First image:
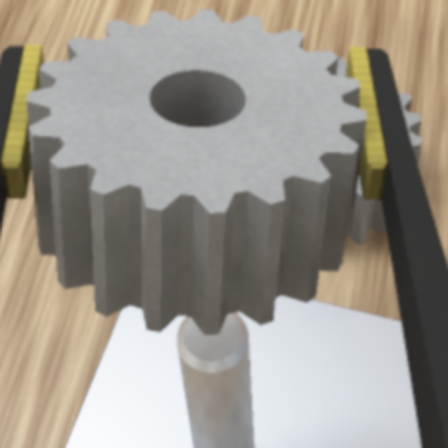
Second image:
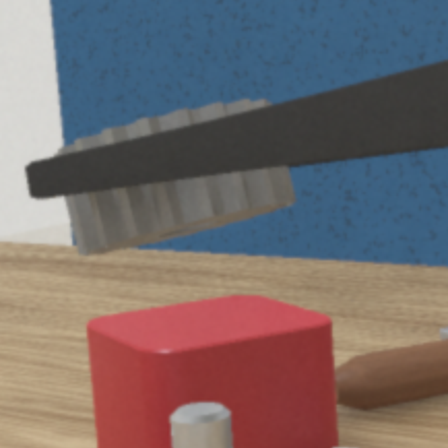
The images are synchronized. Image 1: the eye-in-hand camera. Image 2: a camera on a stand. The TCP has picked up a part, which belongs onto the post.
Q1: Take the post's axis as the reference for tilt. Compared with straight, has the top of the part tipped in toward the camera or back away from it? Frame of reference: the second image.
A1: It has tipped 11 degrees back away from the camera.
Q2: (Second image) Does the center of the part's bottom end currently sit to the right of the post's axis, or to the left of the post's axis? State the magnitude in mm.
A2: right, 0.4 mm
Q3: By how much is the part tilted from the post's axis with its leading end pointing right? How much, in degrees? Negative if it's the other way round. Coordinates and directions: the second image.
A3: 10
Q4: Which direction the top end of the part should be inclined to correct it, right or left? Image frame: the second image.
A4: It should be inclined to the right.
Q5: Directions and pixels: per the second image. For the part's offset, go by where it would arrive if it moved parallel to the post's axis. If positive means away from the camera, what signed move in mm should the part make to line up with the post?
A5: +0.9 mm
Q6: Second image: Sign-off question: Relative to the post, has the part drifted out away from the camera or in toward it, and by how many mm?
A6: In toward the camera, 0.9 mm
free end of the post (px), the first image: (212, 334)
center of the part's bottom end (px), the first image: (194, 213)
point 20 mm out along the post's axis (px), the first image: (204, 258)
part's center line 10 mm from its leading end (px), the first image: (196, 147)
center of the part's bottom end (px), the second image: (188, 229)
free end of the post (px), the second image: (200, 409)
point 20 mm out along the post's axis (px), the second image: (191, 295)
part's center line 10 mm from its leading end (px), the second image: (173, 170)
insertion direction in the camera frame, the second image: [0.06, 0.98, 0.19]
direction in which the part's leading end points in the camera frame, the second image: [0.25, 0.97, 0.02]
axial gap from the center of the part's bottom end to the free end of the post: 31.4 mm
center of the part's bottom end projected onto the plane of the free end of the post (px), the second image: (202, 410)
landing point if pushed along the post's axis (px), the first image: (208, 339)
